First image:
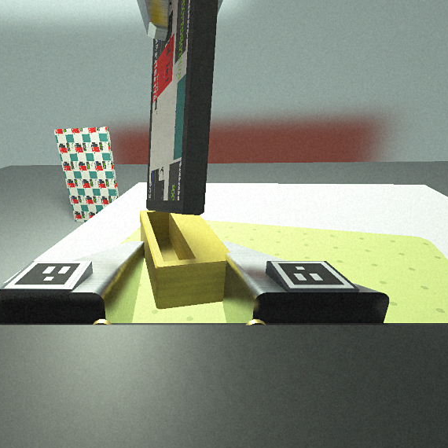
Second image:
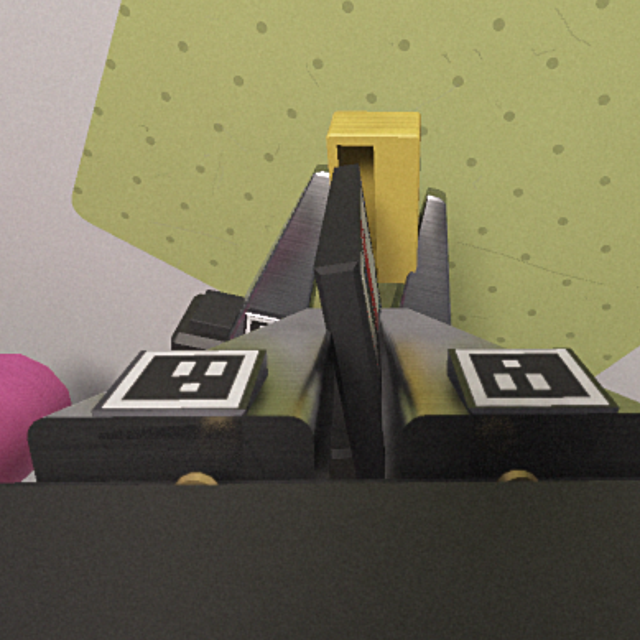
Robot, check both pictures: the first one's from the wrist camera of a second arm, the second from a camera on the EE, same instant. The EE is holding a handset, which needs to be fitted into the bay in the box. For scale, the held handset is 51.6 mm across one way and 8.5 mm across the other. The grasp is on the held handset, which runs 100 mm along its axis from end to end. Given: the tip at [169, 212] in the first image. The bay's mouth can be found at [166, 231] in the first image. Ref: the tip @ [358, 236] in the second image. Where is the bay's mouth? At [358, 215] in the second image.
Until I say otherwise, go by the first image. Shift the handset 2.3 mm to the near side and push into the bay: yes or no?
No. That move goes the wrong way. Tilt the handset's tail end 3 deg left and 18 deg to the near side, pivoting on its tip. Twist it 8 deg clockwise, as seen from its tail end. Shift the handset 2.3 mm to the far side. Then guide it straight in.

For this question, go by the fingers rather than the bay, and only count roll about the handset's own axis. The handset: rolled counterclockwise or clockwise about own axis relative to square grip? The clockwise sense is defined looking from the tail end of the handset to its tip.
Counterclockwise

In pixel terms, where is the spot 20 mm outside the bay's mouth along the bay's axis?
[166, 188]

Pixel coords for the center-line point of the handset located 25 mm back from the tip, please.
[172, 154]

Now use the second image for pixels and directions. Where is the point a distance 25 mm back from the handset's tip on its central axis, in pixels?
[358, 260]

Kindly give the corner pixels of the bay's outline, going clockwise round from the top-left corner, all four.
[336, 145], [373, 145], [377, 275], [345, 274]

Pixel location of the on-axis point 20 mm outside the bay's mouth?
[352, 247]

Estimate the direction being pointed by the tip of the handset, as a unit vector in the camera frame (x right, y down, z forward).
[-0.01, -0.40, 0.92]

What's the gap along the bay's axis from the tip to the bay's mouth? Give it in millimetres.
9.9 mm

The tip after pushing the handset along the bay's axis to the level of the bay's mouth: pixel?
[361, 221]

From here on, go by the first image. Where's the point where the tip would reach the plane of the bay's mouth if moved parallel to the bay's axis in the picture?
[169, 233]

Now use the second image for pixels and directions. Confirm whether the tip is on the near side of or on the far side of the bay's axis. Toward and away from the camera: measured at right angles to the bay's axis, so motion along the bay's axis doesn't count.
Far side

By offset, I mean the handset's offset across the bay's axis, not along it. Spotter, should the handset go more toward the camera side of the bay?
Yes
